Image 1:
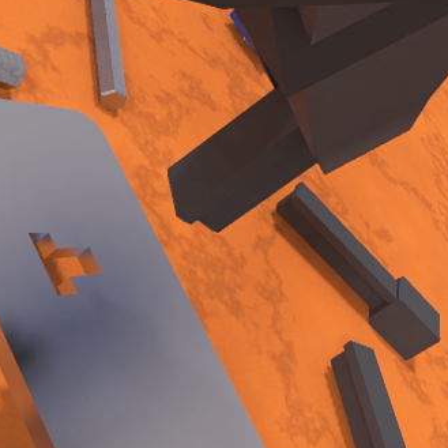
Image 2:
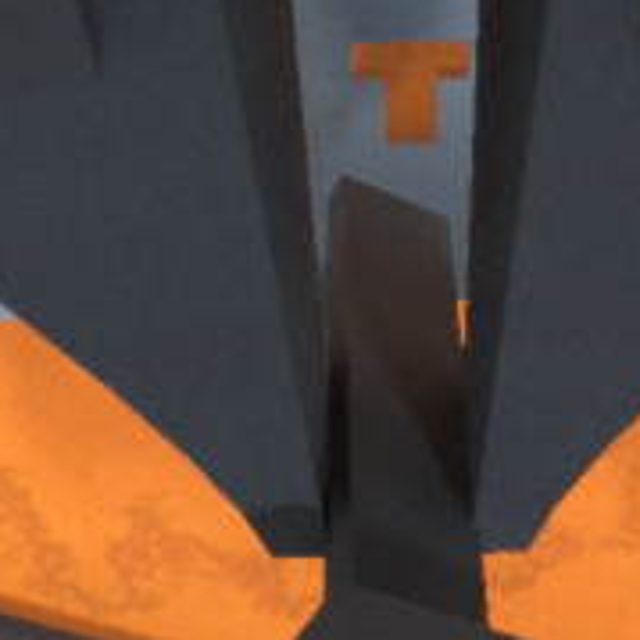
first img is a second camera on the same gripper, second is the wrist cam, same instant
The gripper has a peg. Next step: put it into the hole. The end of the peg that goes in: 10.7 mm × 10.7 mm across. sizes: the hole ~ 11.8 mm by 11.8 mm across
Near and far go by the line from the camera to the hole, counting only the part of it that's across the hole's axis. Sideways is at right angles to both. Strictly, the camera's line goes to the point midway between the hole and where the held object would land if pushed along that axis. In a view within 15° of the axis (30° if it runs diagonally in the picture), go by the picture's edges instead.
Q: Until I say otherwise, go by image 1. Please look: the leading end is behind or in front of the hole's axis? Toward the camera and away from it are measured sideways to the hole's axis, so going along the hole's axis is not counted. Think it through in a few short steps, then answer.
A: Image 1: leading end at (191, 210), hole at (70, 261)
Image 2: leading end at (368, 233), hole at (411, 94)
Let g be the gap along the axis, d the offset away from image 1's camera, and s the offset downward in image 1
s ≈ 5.9 mm
In image 1 it looks 19.1 mm out along the axis: 0.78 g + 0.63 d - 0.02 s = 19.1
In image 2 it looks 12.6 mm out along the axis: 0.38 g + 0.86 d + 0.33 s = 12.6
Solving: g = 22.8 mm, d = 2.3 mm
Final answer: Behind

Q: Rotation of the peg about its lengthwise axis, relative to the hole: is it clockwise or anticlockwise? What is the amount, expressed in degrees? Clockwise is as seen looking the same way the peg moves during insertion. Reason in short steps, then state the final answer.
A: Across its leading end, its midline runs from (171, 195) to (209, 224)
Matched to the hole, that would run from (176, 207) to (205, 212)
So it's rolled about 30° clockwise
Final answer: 30° clockwise

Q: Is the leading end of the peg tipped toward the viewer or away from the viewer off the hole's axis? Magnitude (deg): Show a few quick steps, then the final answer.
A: Leading end at (191, 210)
20 mm back along its center line: (291, 138)
If it were straight, that would be at (282, 137)
The difference has a component of 8.1 px away from the viewer
At about 2.5 px/mm, that's 8.1 / 2.5 = 3.2 mm
Its rear end leans asin(3.2 / 20) = 9° that way, so its leading end points toward the viewer
Final answer: 9° toward
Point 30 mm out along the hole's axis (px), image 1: (191, 160)
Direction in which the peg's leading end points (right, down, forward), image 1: [-0.80, 0.54, 0.25]
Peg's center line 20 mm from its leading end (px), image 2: (374, 379)
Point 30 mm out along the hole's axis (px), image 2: (419, 225)
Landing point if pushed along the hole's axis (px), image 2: (368, 132)
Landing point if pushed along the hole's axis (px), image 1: (99, 283)
